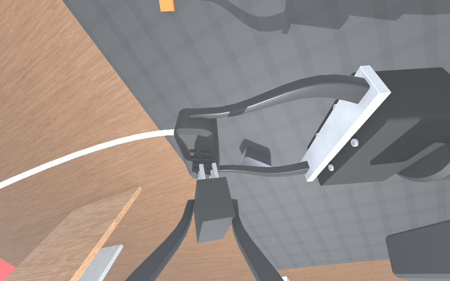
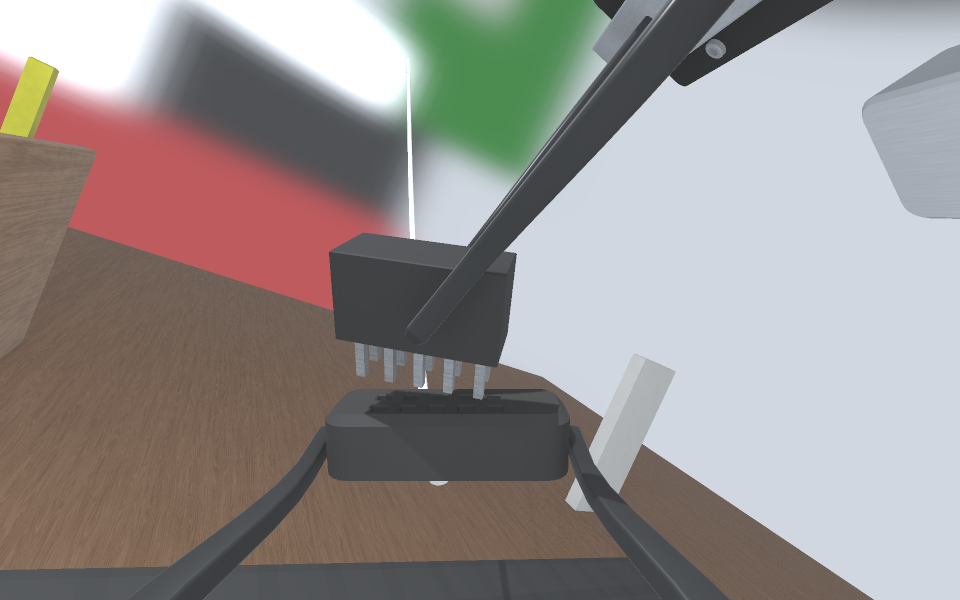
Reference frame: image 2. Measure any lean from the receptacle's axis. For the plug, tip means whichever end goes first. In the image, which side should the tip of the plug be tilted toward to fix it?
Right
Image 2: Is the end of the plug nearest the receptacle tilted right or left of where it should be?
left
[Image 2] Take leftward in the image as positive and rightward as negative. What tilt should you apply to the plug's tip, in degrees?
-2°
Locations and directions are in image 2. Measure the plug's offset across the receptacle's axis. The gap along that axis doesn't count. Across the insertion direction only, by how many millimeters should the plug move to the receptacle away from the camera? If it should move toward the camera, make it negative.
+2.7 mm
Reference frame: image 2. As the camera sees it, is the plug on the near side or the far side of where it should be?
the near side
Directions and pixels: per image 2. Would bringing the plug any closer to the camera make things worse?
Yes
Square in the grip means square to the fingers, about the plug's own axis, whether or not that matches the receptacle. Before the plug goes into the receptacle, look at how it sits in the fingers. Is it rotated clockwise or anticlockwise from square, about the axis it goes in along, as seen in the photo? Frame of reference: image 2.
It's rotated clockwise from square.
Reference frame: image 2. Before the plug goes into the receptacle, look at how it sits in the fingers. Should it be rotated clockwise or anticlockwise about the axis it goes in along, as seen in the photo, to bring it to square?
It should be rotated anticlockwise.
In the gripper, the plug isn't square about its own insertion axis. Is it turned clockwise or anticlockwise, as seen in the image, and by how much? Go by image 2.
clockwise, 10°
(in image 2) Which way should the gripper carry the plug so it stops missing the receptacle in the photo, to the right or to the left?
It should carry it to the right.
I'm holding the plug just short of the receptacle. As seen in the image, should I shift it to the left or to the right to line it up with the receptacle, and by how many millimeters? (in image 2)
To the right, 3.7 mm
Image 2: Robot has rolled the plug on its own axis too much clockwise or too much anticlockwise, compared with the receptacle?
clockwise
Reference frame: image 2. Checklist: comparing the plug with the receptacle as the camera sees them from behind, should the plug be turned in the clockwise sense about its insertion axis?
No
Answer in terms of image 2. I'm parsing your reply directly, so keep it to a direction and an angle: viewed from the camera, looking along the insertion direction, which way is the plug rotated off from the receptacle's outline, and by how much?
clockwise 11°
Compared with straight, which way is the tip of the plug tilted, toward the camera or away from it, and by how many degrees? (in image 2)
Away from the camera, 16°
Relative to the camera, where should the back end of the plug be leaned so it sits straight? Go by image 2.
Away from the camera
